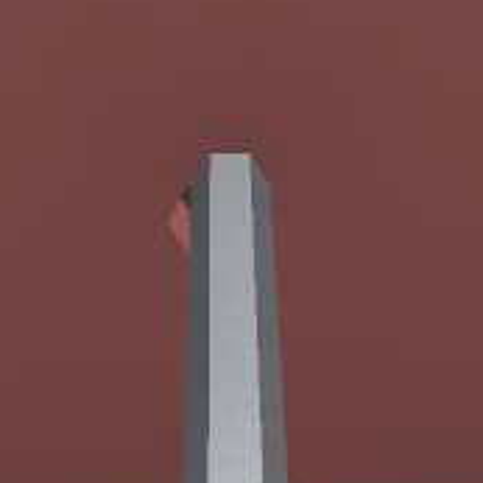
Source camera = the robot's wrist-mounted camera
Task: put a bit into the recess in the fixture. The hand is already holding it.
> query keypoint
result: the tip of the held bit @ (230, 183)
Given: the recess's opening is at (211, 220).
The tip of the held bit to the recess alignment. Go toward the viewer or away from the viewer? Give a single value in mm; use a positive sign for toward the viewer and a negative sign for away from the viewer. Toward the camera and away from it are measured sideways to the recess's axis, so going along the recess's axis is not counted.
-4

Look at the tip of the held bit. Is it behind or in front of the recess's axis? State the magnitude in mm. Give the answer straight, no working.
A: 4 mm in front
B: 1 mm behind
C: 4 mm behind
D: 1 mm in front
A

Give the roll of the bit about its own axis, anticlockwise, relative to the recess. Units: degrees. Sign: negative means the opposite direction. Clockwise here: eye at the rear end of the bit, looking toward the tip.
-3

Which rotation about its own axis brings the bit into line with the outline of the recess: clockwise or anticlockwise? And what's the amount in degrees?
3 degrees anticlockwise
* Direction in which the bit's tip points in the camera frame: [-0.01, -0.20, 0.98]
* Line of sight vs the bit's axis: 25 degrees
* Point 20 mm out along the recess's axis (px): (211, 370)
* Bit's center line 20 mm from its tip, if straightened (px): (233, 331)
